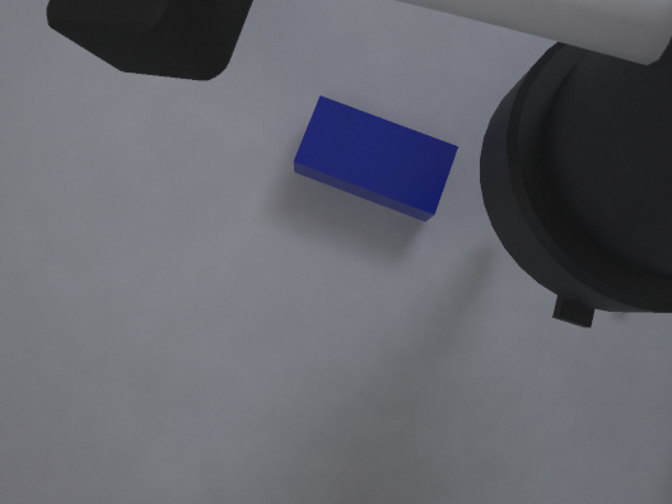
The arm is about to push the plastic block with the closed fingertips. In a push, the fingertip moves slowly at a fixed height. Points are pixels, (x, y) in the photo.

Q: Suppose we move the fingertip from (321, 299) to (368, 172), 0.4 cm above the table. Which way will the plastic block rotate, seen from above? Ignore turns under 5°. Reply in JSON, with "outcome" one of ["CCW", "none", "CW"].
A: {"outcome": "none"}
